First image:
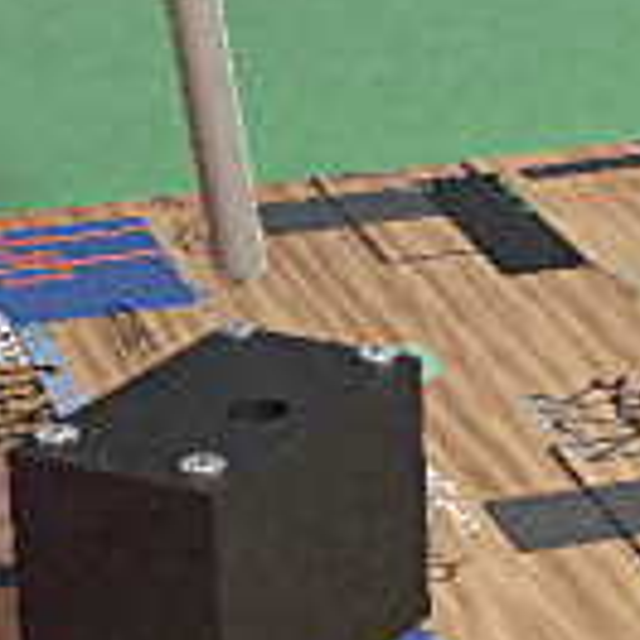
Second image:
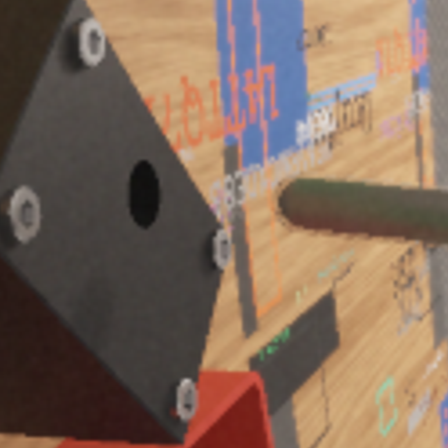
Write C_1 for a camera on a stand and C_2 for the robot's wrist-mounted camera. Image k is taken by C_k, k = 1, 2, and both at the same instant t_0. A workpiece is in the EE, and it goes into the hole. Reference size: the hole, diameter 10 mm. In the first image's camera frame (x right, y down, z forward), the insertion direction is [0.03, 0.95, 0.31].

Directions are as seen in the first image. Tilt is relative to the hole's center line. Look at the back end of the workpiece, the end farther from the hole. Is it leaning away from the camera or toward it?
Toward it

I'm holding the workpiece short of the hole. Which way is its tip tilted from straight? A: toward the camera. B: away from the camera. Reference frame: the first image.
B

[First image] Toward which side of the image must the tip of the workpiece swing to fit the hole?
Left
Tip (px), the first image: (242, 285)
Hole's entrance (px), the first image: (256, 410)
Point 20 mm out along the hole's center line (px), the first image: (250, 291)
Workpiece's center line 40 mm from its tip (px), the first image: (199, 46)
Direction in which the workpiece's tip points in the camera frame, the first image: [0.13, 0.91, 0.39]
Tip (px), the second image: (274, 200)
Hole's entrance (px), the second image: (144, 194)
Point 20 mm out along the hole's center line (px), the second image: (264, 191)
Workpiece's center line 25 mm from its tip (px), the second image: (444, 217)
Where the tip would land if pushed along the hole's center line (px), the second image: (146, 203)
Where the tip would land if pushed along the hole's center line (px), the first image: (249, 412)
